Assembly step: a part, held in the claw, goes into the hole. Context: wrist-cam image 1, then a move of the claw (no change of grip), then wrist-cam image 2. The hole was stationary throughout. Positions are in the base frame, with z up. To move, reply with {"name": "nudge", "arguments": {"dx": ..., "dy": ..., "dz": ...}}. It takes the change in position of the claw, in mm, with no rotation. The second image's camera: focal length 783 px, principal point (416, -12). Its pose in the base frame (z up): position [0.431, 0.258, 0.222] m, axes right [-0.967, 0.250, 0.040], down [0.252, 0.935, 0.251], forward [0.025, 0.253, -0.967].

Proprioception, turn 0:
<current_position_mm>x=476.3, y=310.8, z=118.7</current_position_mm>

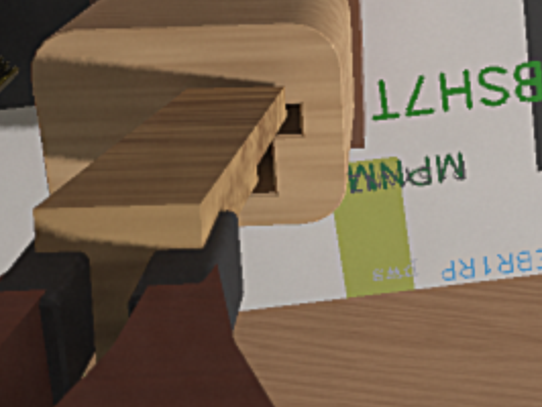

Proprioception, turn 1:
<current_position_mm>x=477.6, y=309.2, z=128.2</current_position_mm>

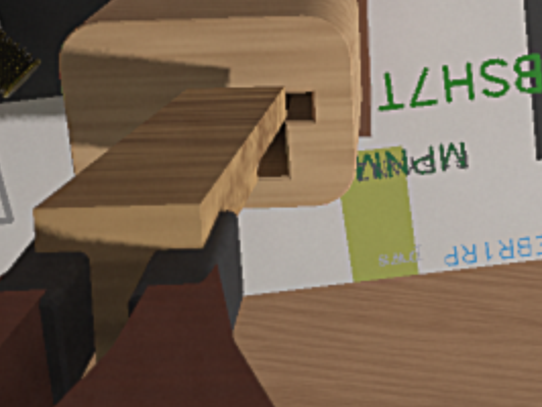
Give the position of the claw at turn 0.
x=476.3, y=310.8, z=118.7
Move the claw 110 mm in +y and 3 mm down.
{"name": "nudge", "arguments": {"dx": 0.0, "dy": 110.0, "dz": -3.0}}
